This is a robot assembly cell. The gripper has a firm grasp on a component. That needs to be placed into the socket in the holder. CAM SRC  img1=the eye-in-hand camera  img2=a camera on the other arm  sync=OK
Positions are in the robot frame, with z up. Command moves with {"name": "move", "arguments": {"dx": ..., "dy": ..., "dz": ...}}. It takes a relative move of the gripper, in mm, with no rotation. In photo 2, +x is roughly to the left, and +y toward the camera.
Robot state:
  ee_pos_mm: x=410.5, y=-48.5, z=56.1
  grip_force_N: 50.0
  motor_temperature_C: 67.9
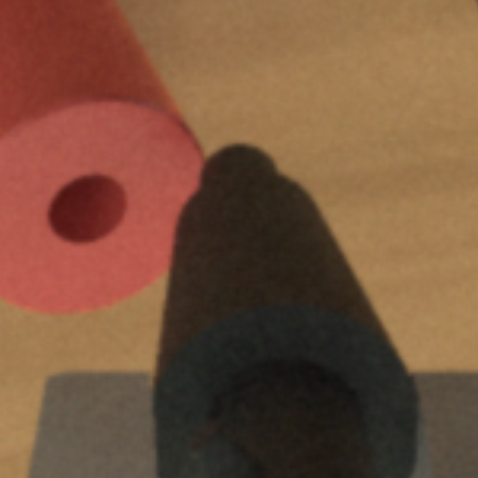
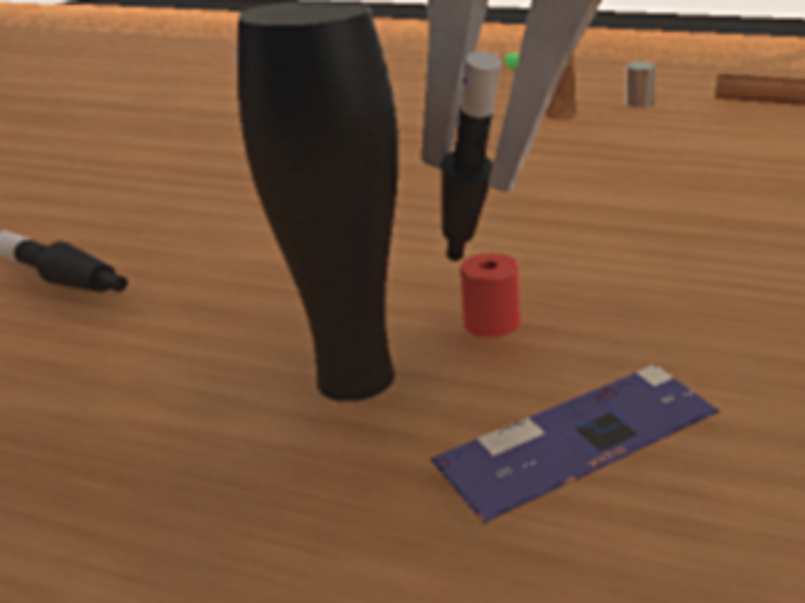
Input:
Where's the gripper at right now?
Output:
x=410.5, y=-48.5, z=56.1
